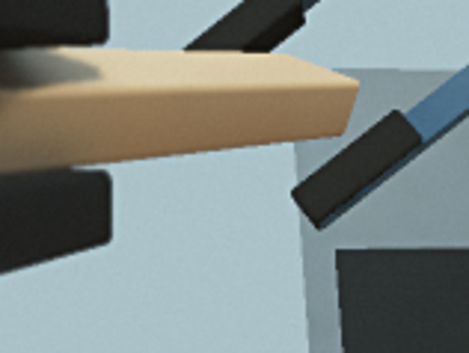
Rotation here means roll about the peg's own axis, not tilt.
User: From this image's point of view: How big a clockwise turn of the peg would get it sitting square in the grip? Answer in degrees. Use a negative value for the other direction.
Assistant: -21
